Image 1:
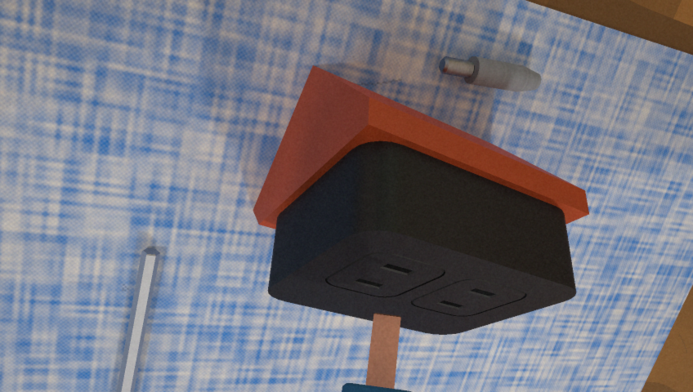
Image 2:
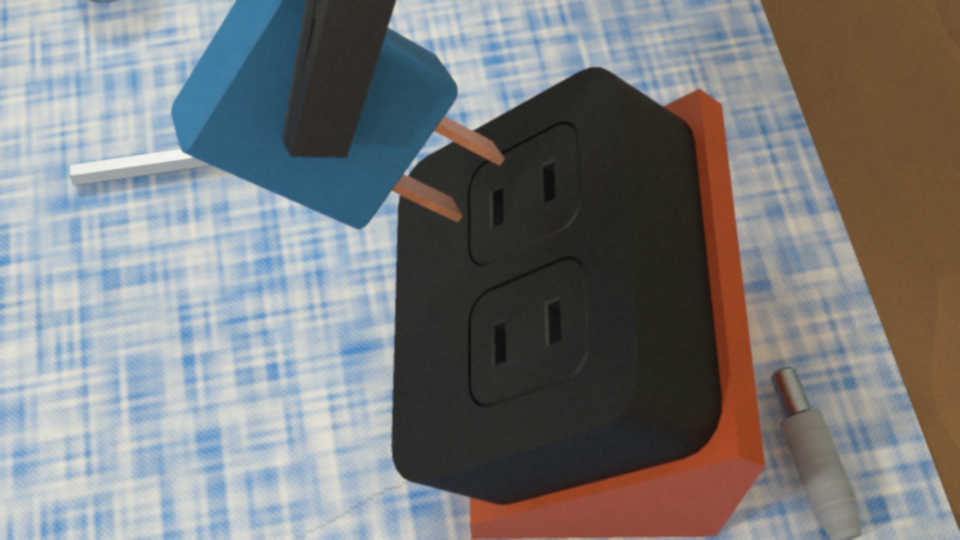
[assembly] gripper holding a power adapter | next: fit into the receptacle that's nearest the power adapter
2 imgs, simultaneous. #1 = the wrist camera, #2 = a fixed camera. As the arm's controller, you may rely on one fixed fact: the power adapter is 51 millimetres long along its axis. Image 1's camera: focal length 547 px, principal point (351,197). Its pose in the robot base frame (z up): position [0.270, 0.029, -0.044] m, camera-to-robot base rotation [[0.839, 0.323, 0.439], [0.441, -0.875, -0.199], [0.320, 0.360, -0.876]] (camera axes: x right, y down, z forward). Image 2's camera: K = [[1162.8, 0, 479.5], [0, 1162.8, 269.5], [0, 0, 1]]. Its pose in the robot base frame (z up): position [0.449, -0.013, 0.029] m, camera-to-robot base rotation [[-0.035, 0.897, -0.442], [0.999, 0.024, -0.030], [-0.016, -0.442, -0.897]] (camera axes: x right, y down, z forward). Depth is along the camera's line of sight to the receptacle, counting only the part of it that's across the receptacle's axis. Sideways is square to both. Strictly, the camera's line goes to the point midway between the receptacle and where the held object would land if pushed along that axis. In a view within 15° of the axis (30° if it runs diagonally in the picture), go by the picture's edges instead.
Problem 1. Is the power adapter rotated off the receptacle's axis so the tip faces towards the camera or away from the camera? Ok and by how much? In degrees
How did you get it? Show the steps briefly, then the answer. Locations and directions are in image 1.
If it were straight, the power adapter would be seen about 74° from end-on
It's seen about 75° from end-on
Its back end leans 75 - 74 = 1° away from the camera, so its tip points towards the camera
Answer: 1° towards
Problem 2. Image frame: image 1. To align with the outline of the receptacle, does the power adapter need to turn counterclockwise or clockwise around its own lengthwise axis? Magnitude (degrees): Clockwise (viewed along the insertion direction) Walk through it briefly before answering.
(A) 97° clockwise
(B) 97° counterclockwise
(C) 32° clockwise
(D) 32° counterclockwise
Across its tip, its midline runs from (373,320) to (399,323)
Matched to the receptacle, that would run from (375,318) to (397,324)
So it's rolled about 32° counterclockwise
Answer: C
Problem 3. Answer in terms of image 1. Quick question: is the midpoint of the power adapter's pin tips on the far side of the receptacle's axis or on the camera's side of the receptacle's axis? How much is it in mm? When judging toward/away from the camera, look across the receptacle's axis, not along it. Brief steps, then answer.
Image 1: tip at (386,321), receptacle at (383,277)
Image 2: tip at (476,182), receptacle at (521,194)
Let g be the gap along the axis, d the offset away from image 1's camera, and s the offset to the right in image 1
s ≈ 1.1 mm
In image 1 it looks 10.8 mm out along the axis: 0.94 g + 0.35 d = 10.8
In image 2 it looks 1.8 mm across the axis (down is positive): 0.96 d + 0.27 s = 1.8
Solving: g = 10.9 mm, d = 1.6 mm
Answer: 1.6 mm to the far side
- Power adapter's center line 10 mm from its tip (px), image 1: (382,363)
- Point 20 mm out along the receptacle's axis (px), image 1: (381,358)
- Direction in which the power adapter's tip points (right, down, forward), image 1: [0.13, -0.88, 0.45]
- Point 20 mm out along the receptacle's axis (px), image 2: (442,153)
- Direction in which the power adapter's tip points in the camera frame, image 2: [0.75, 0.34, 0.57]
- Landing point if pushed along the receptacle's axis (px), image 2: (518,203)
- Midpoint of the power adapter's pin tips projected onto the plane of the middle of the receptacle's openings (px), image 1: (387,279)
